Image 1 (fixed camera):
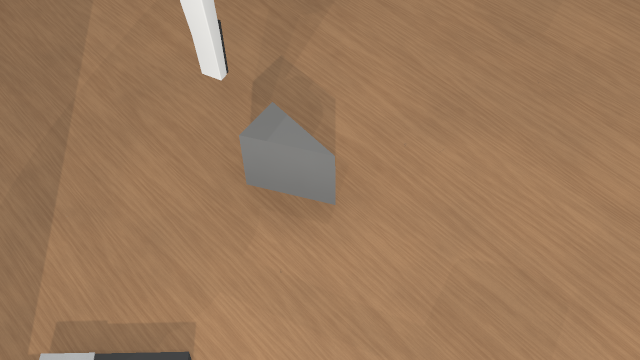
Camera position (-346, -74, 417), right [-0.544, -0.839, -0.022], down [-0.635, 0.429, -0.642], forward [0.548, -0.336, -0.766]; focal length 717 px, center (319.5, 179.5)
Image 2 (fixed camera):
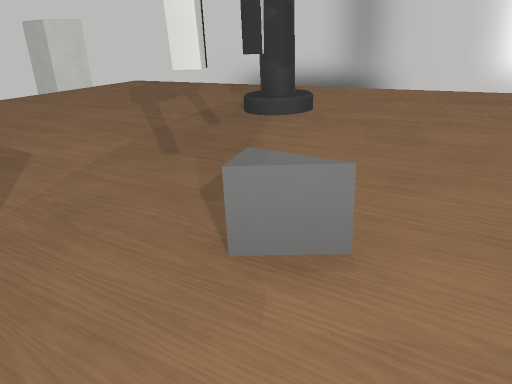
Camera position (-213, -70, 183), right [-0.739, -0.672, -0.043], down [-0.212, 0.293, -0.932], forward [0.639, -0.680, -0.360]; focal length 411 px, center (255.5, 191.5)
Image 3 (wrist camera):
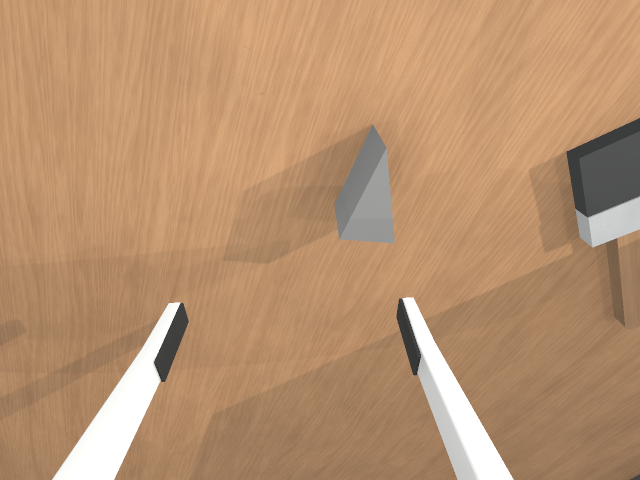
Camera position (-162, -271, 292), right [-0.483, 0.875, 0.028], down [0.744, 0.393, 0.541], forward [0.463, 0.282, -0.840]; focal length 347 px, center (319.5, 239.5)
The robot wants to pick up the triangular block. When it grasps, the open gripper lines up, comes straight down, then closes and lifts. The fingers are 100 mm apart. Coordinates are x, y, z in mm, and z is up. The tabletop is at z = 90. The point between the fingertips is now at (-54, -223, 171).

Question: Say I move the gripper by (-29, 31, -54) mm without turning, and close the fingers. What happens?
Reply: It's held firmly, and lifts cleanly.
